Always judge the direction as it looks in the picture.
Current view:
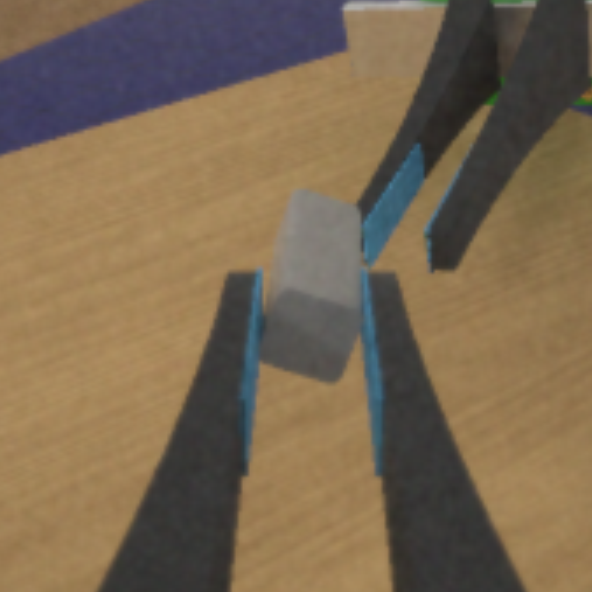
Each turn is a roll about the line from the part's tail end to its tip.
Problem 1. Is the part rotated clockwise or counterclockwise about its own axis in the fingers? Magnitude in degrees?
18.4 degrees clockwise
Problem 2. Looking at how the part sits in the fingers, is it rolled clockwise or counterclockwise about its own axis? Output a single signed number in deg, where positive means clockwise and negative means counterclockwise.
18.4
